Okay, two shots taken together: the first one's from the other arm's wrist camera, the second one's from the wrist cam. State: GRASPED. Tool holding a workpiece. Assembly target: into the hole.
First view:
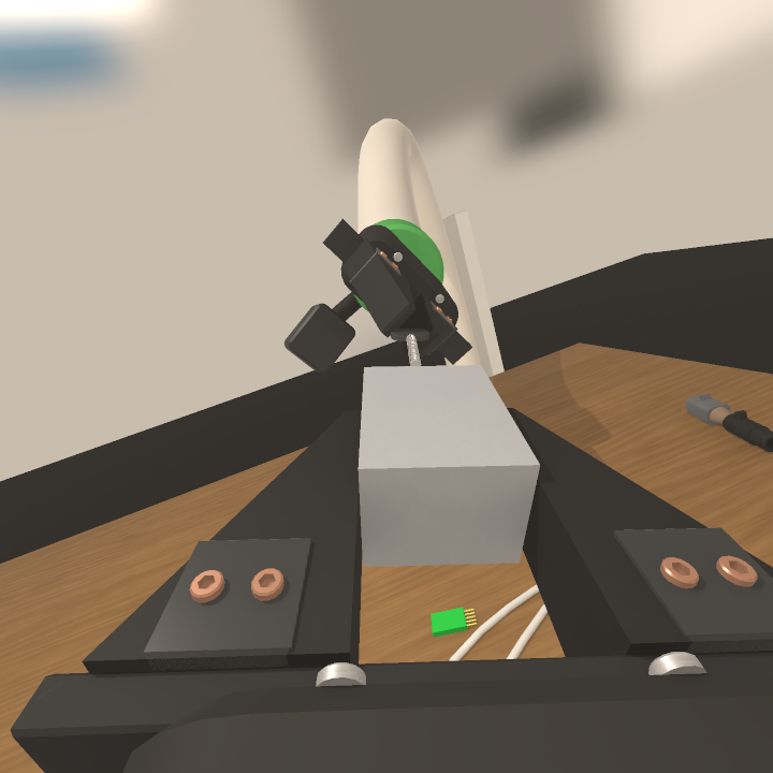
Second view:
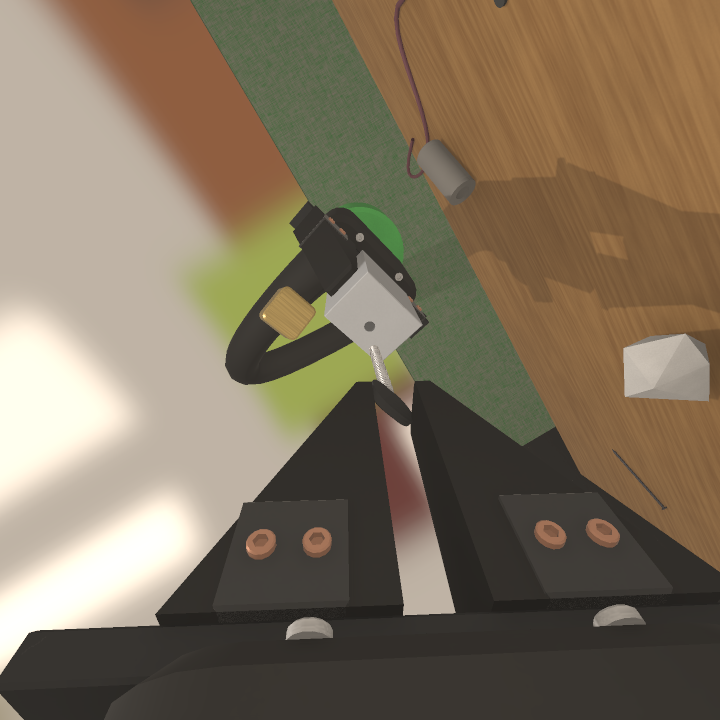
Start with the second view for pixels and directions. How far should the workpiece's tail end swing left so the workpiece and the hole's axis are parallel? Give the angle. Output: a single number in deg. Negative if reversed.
+3
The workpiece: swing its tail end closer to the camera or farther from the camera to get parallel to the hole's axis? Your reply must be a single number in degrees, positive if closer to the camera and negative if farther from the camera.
0
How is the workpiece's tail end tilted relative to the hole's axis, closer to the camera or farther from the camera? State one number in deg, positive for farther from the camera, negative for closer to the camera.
0
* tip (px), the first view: [415, 364]
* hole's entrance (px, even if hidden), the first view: [423, 396]
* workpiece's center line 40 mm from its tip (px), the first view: [409, 332]
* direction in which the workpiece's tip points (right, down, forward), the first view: [0.00, 0.41, -0.91]
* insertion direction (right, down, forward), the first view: [0.03, 0.45, -0.89]
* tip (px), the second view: [373, 349]
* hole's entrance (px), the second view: [369, 326]
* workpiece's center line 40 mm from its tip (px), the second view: [393, 410]
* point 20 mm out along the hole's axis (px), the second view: [373, 346]
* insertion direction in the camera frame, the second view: [-0.04, -0.45, 0.89]
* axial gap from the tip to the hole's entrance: 23 mm
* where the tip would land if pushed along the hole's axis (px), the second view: [369, 326]
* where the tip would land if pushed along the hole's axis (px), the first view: [422, 396]
